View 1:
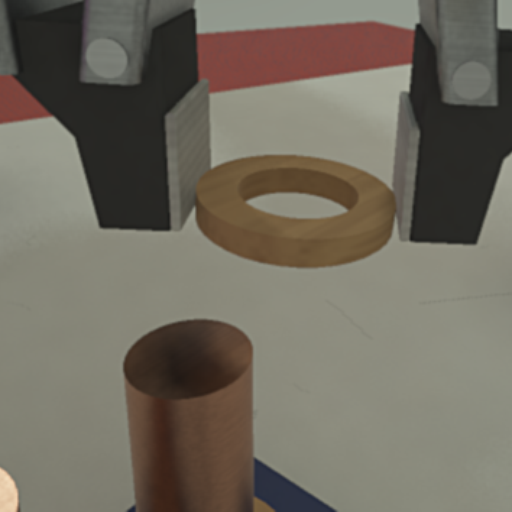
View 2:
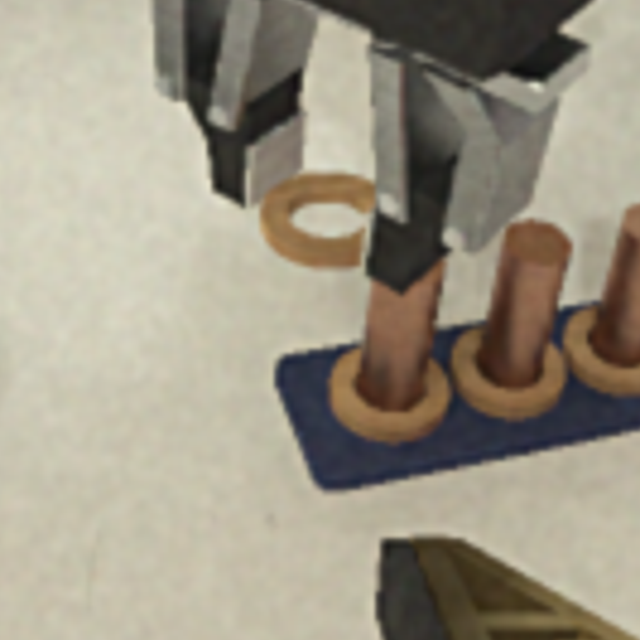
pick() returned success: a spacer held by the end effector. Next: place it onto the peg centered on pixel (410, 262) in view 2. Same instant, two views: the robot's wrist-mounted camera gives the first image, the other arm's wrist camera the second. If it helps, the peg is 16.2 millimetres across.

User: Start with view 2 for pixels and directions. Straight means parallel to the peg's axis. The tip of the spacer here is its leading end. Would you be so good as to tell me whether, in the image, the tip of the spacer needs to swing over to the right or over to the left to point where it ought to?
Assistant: It needs to swing 3° over to the left.
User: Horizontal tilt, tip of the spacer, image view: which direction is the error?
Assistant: Right
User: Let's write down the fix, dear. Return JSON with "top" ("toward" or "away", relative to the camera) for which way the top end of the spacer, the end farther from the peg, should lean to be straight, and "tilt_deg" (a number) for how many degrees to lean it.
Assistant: {"top": "toward", "tilt_deg": 2}
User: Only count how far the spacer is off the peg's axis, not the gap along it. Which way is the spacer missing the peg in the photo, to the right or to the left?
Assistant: It's missing it to the left.
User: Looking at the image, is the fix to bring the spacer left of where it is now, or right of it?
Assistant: The fix is to bring it right.
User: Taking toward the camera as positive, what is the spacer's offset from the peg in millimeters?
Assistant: 7.5 mm
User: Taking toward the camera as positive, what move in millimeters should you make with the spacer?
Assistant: -7.5 mm
